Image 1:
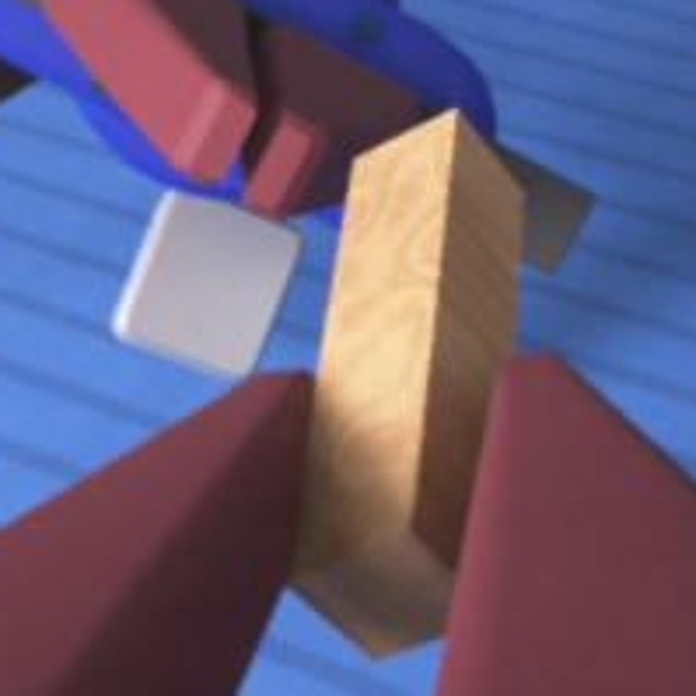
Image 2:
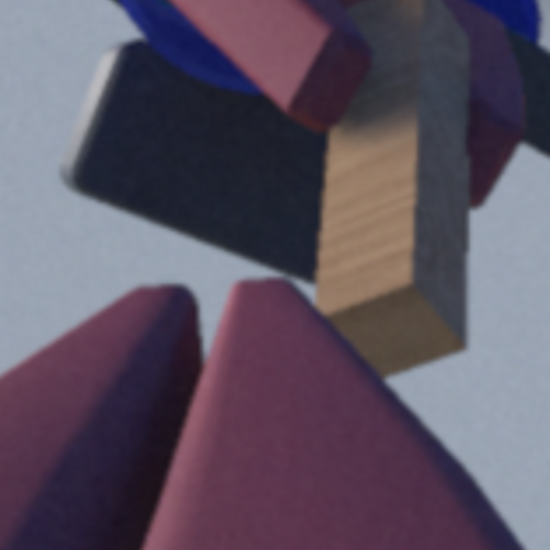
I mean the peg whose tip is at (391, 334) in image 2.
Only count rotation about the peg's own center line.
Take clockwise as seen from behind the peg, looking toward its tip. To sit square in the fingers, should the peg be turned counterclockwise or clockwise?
Clockwise
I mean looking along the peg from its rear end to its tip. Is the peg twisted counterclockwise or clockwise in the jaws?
Counterclockwise
